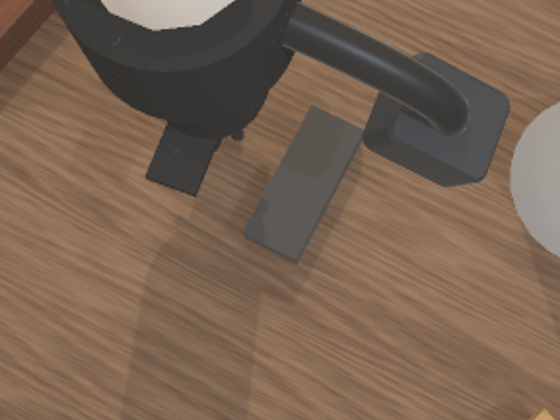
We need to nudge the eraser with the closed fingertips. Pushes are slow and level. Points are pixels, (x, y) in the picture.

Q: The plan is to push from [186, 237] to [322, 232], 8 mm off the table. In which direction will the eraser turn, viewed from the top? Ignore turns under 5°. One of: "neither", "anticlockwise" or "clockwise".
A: anticlockwise
